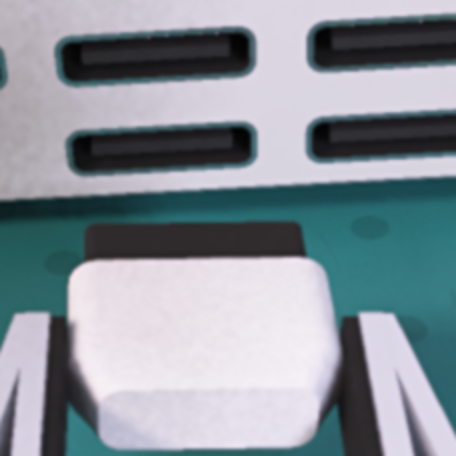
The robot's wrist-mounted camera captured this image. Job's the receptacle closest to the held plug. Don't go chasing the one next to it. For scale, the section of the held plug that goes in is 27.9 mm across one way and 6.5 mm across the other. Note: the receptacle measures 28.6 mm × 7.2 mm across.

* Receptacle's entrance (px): (155, 56)
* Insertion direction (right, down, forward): [0.00, -0.64, 0.76]
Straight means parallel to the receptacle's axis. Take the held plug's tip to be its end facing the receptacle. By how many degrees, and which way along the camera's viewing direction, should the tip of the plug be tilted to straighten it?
2° toward the camera
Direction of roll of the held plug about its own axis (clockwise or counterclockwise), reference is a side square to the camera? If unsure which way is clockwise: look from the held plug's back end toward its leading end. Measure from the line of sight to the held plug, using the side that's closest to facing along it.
Clockwise
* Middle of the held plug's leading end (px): (192, 241)
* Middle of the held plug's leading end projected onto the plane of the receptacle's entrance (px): (184, 62)
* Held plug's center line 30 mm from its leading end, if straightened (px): (200, 407)
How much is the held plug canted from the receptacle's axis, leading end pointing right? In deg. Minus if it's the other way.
-1
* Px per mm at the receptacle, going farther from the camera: 5.7
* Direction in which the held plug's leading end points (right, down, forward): [-0.02, -0.62, 0.78]
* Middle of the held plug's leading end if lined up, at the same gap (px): (159, 235)
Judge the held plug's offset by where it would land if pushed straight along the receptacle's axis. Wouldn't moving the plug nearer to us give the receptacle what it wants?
Yes
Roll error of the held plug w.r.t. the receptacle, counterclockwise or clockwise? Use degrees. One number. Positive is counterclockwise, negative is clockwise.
-4
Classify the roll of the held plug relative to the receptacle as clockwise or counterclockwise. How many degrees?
Clockwise, 4 degrees
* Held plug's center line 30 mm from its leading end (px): (206, 401)
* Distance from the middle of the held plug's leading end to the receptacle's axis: 4.4 mm
